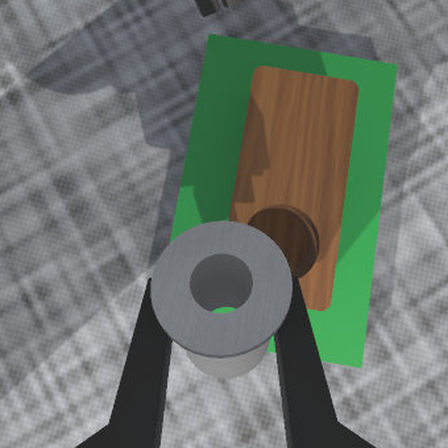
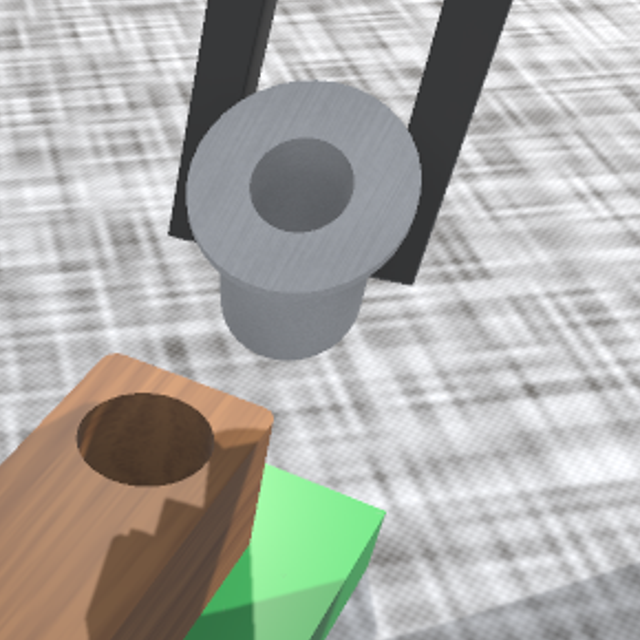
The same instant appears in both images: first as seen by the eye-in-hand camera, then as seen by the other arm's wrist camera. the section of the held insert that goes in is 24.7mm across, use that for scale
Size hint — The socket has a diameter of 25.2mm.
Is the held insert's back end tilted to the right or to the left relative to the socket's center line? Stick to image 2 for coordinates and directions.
Left

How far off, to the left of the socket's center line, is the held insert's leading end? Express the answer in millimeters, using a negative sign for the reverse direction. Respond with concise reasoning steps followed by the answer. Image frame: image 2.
Leading end at x=290, y=294, socket at x=145, y=438
Gap along the axis ≈ 18.8 mm
Pushed straight in, it lands at x=274, y=380
Its miss has a component of 121.5 px to the right
Scale that way ≈ 5.37 px/mm
Offset = 121.5 / 5.37 = 22.6 mm
Answer: -22.6

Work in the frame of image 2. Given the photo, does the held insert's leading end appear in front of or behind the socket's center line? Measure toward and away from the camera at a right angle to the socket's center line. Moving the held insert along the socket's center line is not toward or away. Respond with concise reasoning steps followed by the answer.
Leading end at x=290, y=294, socket at x=145, y=438
Gap along the axis ≈ 18.8 mm
Pushed straight in, it lands at x=274, y=380
Its miss has a component of 70.1 px away from the viewer
Scale that way ≈ 3.52 px/mm
Offset = 70.1 / 3.52 = 19.9 mm
Answer: Behind

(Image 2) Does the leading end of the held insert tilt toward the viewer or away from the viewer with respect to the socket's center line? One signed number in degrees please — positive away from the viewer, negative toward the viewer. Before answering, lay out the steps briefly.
If it were straight, the held insert would be seen about 57° from end-on
It's seen about 27° from end-on
Its back end leans 57 - 27 = 30° toward the viewer, so its leading end points away from the viewer
Answer: +30
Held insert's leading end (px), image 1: x=226, y=332
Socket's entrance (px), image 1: x=280, y=243
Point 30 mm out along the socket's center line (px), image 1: x=291, y=244
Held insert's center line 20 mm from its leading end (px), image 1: x=223, y=304
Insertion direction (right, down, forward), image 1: [-0.01, 0.18, 0.98]
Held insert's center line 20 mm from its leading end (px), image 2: x=296, y=233
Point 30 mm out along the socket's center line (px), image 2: x=153, y=294
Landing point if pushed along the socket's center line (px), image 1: x=226, y=321

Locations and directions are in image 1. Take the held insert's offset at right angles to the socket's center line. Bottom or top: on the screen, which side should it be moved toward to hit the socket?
top

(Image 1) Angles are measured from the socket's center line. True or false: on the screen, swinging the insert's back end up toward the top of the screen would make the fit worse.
True
